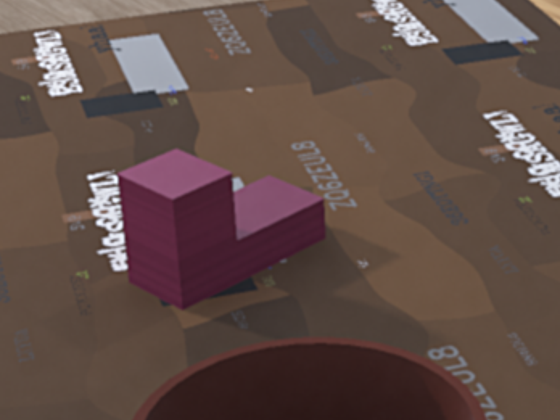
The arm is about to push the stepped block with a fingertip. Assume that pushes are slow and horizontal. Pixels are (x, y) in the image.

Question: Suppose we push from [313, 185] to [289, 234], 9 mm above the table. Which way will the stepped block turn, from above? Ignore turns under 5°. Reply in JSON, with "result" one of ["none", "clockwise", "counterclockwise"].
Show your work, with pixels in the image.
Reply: In the image, it goes mostly down.
The center of mass is at [209, 227]. Projected to the push's height, it's at [211, 246].
The push's line passes right of the center of mass.
Pushing down, right of the center of mass, turns it clockwise.
Answer: {"result": "clockwise"}
